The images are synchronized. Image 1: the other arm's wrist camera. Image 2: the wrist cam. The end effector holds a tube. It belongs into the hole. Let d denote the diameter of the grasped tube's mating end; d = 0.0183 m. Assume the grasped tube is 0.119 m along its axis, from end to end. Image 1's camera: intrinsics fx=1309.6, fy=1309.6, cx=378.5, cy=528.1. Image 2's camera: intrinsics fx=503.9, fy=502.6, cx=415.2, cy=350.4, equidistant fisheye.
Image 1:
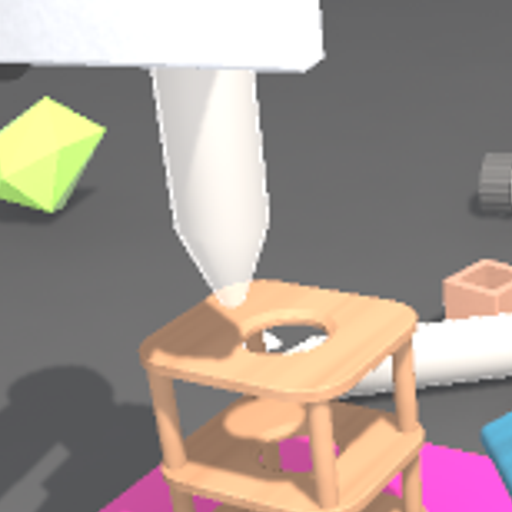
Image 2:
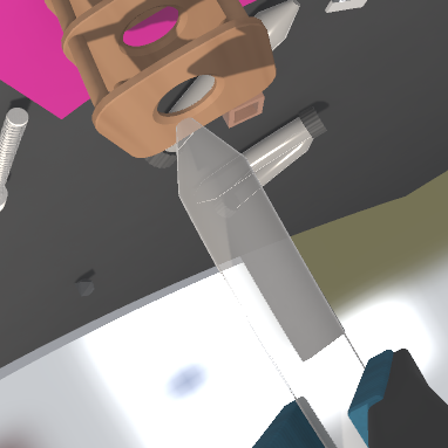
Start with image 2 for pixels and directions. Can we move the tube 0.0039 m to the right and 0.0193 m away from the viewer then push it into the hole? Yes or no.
Yes. It's already straight, so go ahead.
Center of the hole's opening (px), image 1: [284, 330]
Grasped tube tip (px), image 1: [232, 302]
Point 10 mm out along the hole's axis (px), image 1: [279, 288]
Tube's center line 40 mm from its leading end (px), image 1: [206, 100]
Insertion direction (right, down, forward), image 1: [0.07, 0.83, 0.55]
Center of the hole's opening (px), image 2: [189, 99]
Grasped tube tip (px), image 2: [184, 123]
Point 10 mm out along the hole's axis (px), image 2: [203, 126]
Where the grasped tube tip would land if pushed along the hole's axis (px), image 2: [161, 78]
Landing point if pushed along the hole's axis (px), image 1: [242, 371]
